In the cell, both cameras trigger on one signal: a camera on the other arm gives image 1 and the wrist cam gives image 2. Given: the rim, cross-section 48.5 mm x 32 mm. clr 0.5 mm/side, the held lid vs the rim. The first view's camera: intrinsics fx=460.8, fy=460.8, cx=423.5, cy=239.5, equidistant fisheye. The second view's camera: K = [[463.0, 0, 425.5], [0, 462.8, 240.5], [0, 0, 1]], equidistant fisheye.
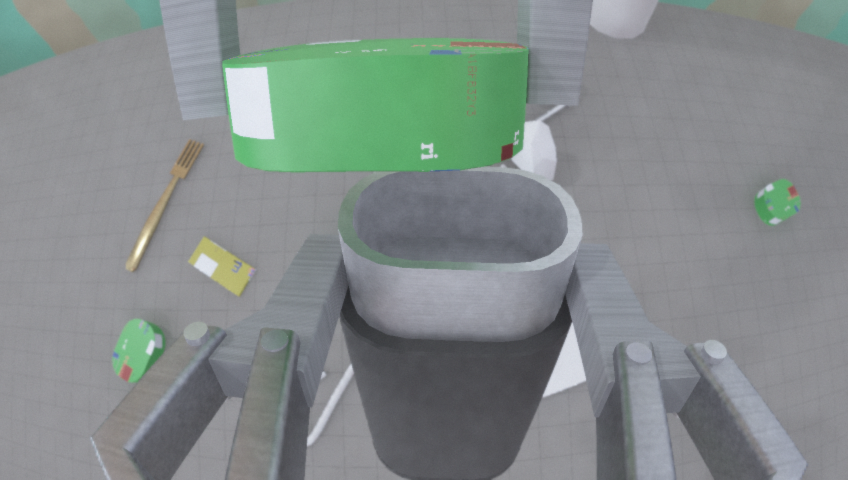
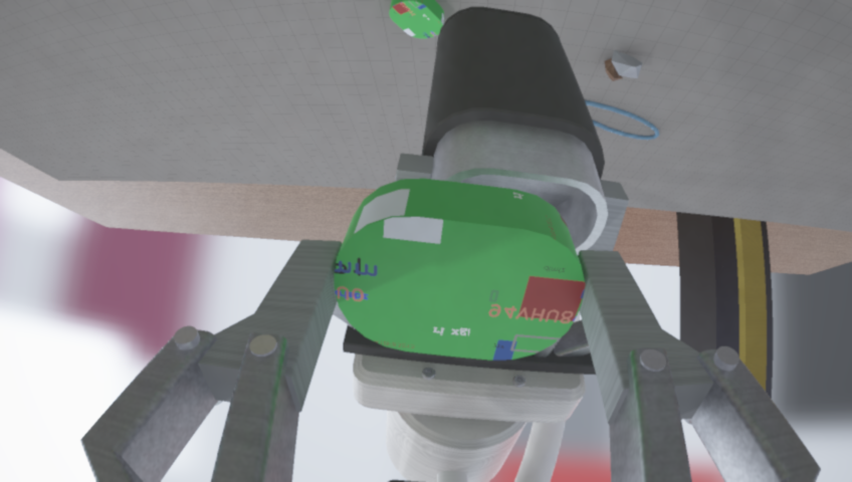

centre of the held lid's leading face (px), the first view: (377, 138)
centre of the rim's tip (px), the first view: (460, 210)
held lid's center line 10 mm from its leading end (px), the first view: (374, 84)
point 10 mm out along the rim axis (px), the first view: (462, 168)
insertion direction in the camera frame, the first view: [0.01, 0.73, 0.68]
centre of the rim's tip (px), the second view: (518, 219)
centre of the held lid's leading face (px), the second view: (459, 251)
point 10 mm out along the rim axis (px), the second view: (521, 247)
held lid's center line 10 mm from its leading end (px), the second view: (459, 277)
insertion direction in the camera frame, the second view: [0.08, -0.74, 0.67]
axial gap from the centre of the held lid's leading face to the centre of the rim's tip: 15.1 mm
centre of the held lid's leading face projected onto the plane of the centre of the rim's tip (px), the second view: (461, 207)
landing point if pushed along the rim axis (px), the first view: (382, 202)
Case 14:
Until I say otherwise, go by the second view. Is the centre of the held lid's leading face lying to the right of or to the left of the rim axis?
left
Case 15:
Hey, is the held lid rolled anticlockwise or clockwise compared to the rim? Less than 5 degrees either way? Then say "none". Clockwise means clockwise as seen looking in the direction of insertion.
none
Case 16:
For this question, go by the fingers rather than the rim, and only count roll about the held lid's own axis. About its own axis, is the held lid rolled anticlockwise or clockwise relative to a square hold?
clockwise
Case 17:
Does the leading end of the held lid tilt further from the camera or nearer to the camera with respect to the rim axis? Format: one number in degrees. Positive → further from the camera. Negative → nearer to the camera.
+14.2
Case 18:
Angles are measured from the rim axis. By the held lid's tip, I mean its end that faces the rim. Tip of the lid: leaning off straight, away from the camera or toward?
Away
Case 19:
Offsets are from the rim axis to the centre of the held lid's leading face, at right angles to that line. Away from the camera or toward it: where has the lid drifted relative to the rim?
Toward it
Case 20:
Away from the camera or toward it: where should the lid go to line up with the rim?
Away from it
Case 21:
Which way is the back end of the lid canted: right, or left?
It's canted right.
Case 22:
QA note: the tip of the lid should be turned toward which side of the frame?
Right
